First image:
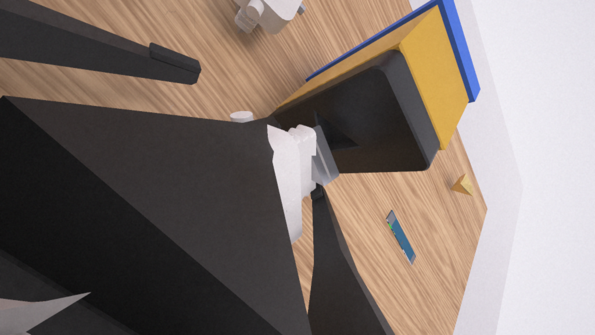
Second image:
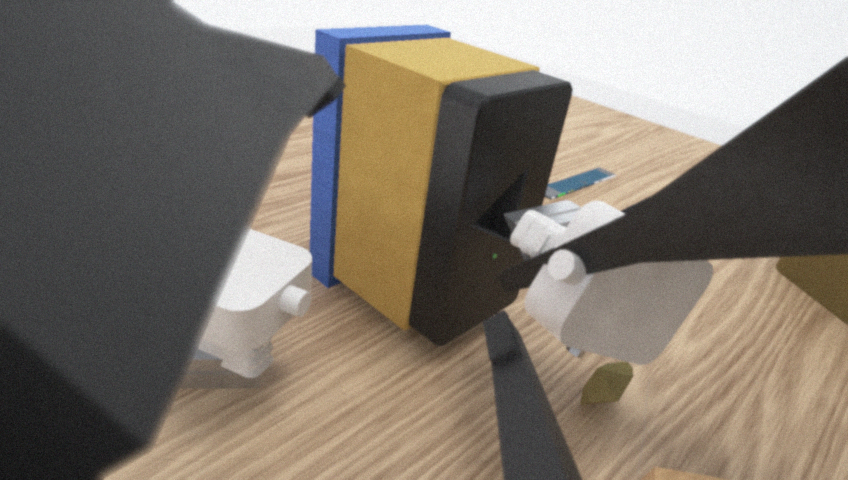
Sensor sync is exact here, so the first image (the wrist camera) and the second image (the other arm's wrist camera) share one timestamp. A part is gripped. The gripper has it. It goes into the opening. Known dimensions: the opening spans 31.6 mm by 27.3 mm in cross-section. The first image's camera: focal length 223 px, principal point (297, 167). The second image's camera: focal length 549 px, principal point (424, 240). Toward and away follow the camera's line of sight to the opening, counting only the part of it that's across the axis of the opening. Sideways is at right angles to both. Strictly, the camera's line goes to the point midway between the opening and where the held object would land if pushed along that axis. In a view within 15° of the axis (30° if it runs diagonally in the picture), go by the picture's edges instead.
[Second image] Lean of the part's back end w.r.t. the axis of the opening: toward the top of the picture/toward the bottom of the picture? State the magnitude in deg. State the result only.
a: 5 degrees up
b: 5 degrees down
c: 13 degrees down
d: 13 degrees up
b

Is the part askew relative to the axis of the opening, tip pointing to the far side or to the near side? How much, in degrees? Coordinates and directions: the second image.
17 degrees to the far side

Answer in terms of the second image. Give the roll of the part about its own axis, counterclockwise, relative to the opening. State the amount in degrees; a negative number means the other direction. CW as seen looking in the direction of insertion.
-27
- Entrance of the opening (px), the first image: (331, 138)
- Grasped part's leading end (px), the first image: (319, 152)
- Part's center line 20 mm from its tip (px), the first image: (296, 166)
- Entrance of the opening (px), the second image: (504, 212)
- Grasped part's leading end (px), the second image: (532, 227)
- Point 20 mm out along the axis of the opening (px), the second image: (547, 234)
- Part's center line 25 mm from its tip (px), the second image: (577, 258)
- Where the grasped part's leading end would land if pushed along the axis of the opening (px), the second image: (506, 213)
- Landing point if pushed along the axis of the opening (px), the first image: (331, 140)

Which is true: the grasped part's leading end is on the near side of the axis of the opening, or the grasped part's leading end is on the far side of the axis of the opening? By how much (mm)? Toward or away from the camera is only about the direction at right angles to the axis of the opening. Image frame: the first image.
1.5 mm to the far side

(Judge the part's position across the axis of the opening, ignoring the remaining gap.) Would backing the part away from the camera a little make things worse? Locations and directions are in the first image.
Yes
